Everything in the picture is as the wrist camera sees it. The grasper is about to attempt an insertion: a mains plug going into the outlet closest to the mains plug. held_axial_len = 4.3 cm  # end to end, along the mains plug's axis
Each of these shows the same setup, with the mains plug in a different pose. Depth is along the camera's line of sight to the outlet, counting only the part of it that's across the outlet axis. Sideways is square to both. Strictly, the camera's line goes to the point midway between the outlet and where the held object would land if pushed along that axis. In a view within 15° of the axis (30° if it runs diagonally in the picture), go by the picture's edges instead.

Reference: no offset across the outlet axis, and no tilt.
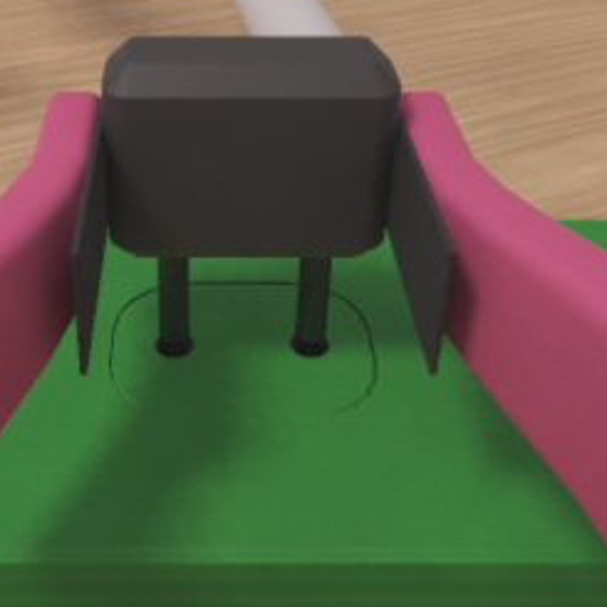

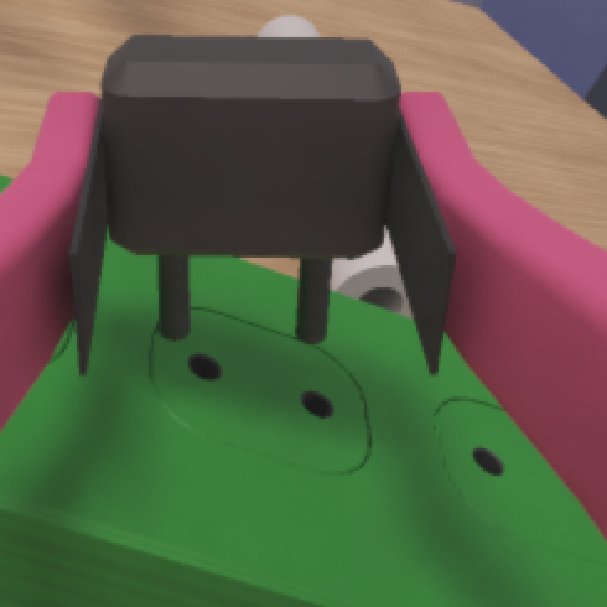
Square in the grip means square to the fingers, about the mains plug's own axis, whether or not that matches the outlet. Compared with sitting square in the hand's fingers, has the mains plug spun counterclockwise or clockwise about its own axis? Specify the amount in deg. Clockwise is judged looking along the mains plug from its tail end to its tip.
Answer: clockwise, 2°

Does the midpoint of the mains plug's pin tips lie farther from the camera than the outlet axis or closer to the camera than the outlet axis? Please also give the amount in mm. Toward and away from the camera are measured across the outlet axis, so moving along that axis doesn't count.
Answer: closer, 11 mm

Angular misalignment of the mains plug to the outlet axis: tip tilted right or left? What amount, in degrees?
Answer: right, 20°
